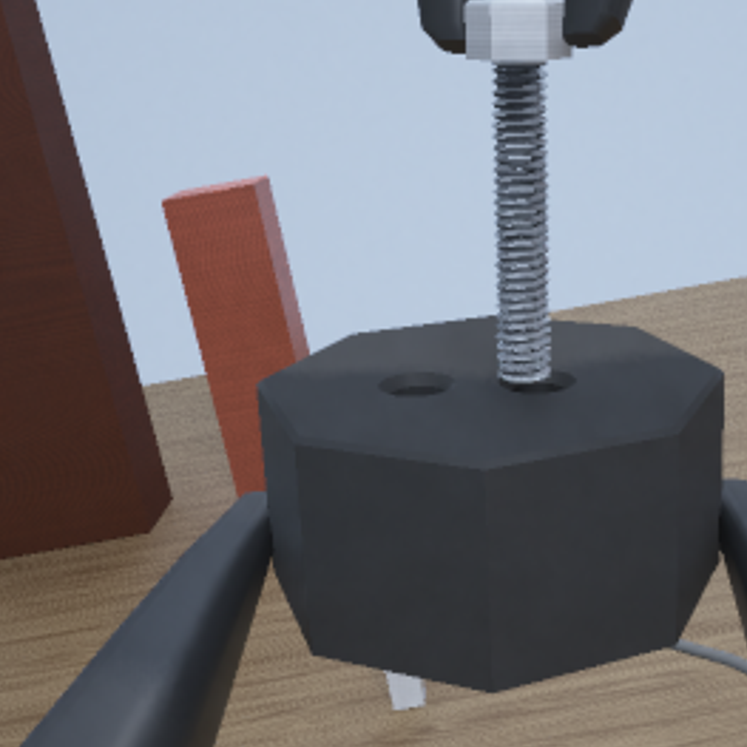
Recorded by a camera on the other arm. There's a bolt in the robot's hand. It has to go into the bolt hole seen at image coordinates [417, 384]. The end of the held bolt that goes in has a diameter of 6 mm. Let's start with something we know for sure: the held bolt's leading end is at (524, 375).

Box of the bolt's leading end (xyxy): [498, 366, 550, 383]
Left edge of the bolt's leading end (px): (497, 375)
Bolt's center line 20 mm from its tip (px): (521, 195)
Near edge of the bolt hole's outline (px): (416, 392)
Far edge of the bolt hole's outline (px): (417, 375)
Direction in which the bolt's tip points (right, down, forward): [0.01, 0.96, 0.28]
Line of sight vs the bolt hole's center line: 72 degrees
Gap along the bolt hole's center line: 2.3 mm
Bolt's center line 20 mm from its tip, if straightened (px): (519, 194)
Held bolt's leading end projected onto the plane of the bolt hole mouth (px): (524, 395)

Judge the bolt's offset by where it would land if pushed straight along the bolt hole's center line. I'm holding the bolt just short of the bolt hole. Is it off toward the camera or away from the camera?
It's off toward the camera.

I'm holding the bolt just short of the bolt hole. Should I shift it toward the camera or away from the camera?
I should shift it away from the camera.

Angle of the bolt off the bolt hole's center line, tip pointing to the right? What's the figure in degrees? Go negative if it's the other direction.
-1
